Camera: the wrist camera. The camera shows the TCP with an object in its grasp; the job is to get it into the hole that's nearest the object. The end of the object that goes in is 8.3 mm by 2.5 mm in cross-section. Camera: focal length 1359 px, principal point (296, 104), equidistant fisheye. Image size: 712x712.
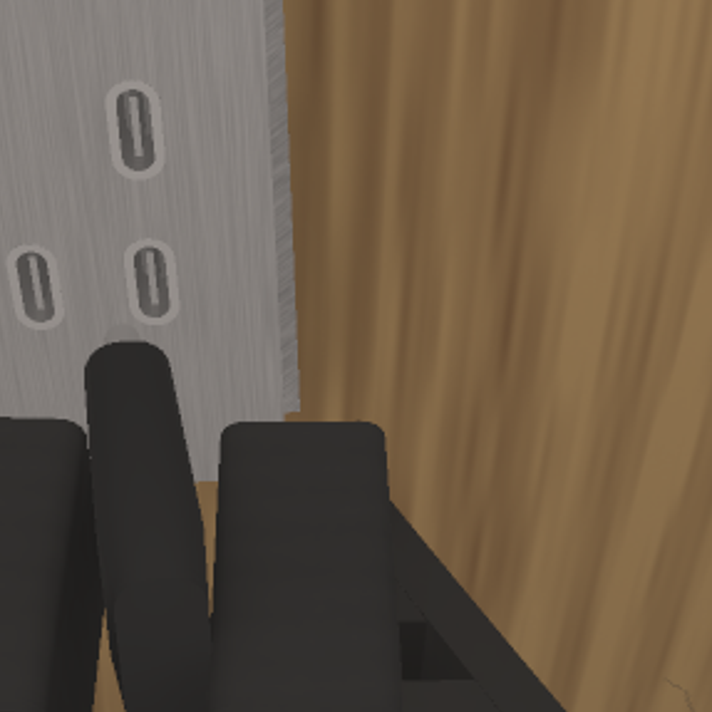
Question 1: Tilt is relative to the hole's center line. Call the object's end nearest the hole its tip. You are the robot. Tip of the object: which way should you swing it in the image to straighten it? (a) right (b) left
a
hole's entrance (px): (135, 130)
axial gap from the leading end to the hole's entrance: 40.1 mm
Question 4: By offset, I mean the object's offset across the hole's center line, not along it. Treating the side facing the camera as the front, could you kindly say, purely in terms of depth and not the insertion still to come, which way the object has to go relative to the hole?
Toward the back
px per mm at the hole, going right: 10.3
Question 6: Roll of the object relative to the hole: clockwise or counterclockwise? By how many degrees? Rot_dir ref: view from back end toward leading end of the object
clockwise, 2°
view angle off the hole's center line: 29°
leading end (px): (125, 375)
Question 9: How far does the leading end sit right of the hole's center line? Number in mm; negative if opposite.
1.1
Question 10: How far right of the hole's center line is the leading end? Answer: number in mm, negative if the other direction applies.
1.1
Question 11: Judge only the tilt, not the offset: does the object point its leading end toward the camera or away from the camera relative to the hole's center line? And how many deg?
away, 13°
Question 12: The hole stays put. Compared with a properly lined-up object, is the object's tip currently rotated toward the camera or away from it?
The tip is rotated 13° away from the camera.
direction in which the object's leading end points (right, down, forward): [-0.17, -0.27, 0.95]
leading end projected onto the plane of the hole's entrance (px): (150, 107)
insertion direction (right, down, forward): [-0.05, -0.47, 0.88]
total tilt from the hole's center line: 14°
